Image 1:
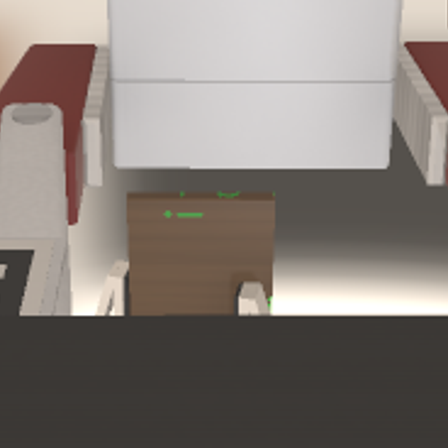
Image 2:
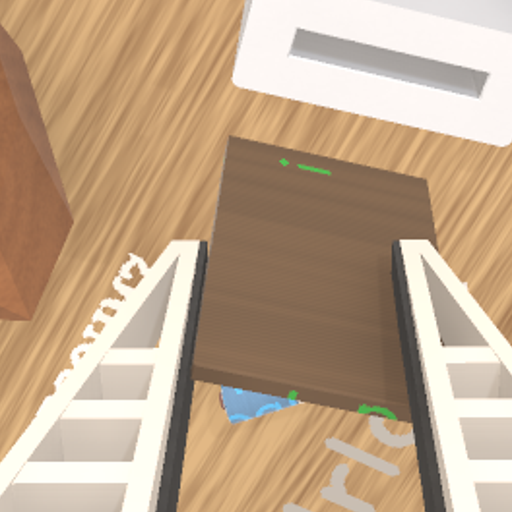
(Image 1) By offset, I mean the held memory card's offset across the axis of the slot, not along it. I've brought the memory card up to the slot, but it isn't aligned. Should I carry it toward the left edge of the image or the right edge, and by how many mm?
The right edge, 7 mm
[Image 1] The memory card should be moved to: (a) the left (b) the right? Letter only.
b
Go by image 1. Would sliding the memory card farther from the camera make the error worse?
Yes
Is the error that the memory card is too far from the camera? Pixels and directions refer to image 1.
Yes
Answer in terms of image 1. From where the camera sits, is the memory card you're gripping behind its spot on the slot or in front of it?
Behind
